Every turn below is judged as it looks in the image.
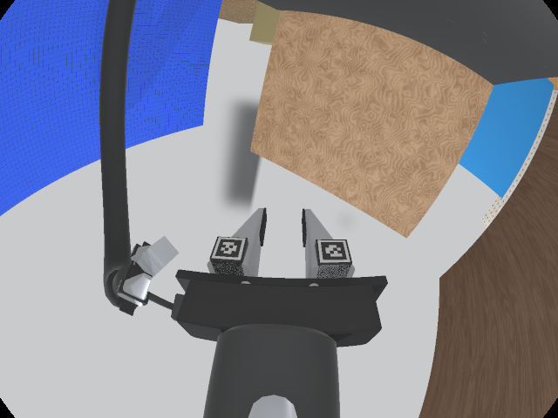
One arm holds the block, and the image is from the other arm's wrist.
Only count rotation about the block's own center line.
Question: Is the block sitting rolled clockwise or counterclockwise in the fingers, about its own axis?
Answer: Clockwise
